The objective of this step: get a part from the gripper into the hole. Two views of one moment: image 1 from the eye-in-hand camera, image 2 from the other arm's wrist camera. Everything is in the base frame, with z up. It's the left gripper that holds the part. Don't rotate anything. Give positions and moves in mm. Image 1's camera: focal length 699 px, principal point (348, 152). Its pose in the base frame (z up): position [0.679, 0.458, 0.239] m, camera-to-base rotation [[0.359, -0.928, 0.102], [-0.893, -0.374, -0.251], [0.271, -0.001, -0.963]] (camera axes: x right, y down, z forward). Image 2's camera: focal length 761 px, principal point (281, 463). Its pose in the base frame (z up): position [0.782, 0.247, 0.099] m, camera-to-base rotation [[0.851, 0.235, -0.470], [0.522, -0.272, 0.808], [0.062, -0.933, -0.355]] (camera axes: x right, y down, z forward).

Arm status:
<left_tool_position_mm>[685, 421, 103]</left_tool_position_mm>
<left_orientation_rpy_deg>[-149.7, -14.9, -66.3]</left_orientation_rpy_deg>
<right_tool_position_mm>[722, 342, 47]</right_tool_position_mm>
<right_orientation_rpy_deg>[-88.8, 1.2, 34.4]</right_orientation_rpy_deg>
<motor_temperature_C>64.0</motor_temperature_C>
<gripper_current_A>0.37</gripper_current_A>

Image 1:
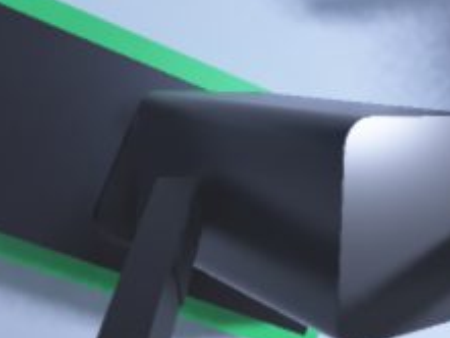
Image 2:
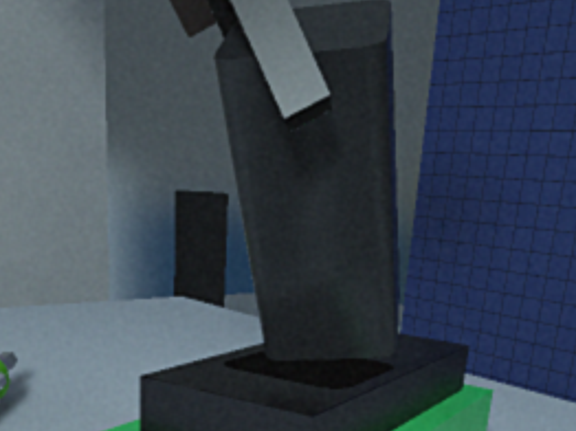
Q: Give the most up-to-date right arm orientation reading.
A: [-88.8, 1.2, 34.4]
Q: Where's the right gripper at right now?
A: [722, 342, 47]
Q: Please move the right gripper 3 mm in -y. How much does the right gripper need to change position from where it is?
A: [0, -3, 0]
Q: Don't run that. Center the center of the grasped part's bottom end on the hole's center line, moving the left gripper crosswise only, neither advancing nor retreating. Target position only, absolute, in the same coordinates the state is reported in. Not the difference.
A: [678, 422, 103]
